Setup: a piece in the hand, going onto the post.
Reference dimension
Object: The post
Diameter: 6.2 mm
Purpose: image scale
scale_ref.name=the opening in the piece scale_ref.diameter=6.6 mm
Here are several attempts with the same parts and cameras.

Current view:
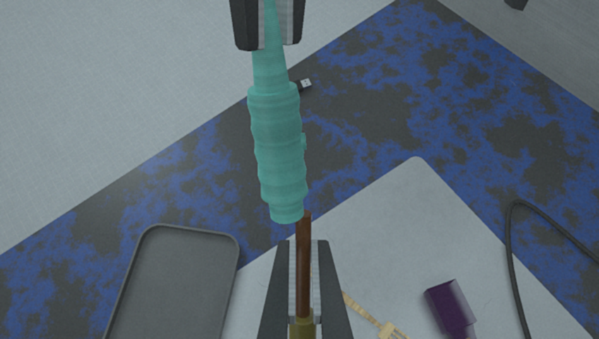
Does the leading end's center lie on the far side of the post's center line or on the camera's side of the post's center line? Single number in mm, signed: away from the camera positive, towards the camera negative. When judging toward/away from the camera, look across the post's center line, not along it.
-5
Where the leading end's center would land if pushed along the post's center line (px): [287, 218]

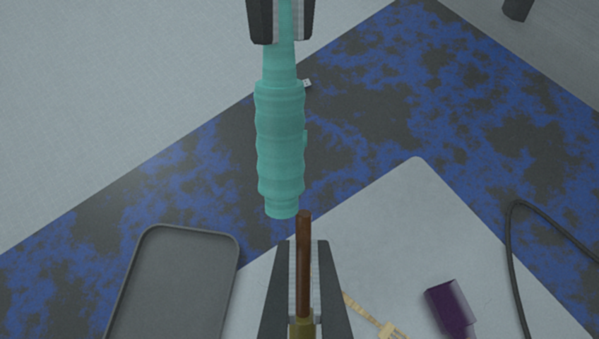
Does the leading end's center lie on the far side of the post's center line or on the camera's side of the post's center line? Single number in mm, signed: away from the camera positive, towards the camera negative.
-3
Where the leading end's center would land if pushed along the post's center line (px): [281, 215]

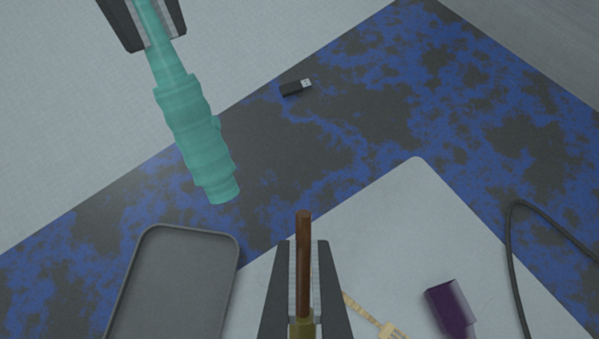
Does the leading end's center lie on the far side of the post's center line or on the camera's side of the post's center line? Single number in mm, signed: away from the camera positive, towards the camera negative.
11
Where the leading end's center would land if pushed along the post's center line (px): [225, 201]
